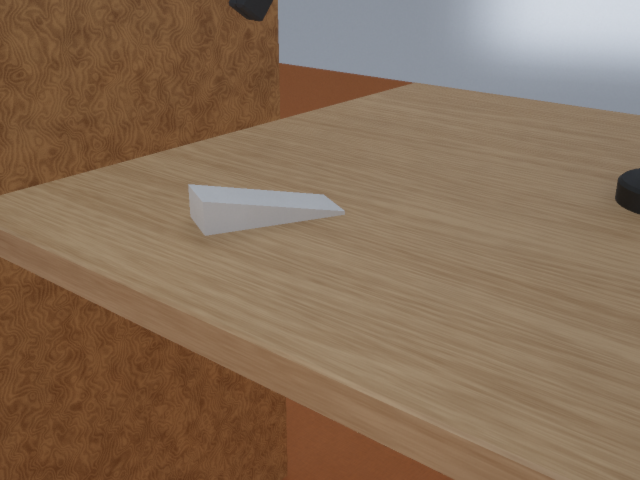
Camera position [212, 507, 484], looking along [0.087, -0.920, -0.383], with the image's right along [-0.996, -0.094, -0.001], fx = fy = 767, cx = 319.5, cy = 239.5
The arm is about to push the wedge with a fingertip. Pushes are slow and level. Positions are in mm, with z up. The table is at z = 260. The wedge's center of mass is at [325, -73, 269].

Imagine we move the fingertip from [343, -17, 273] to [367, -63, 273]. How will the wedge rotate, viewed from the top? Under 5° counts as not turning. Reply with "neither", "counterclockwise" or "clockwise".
clockwise
